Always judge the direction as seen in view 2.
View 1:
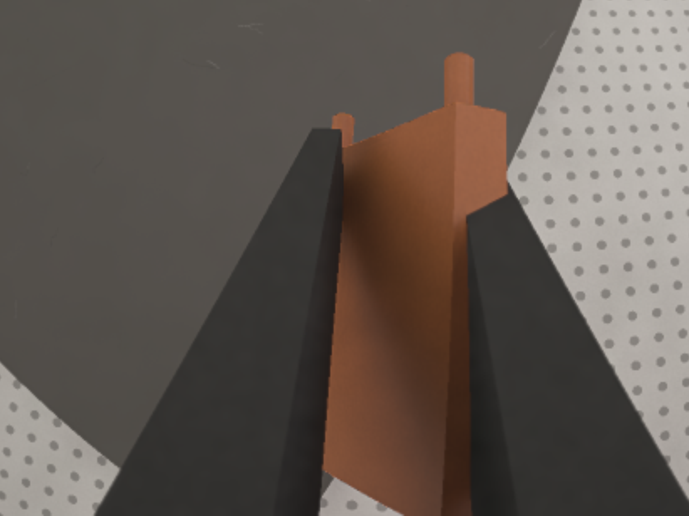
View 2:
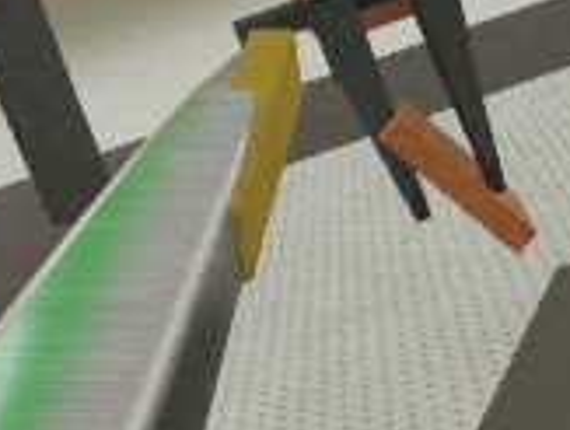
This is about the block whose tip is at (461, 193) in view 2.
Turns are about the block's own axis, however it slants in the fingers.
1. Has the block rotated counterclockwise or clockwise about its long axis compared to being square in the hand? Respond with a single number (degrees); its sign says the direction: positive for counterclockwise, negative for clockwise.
30
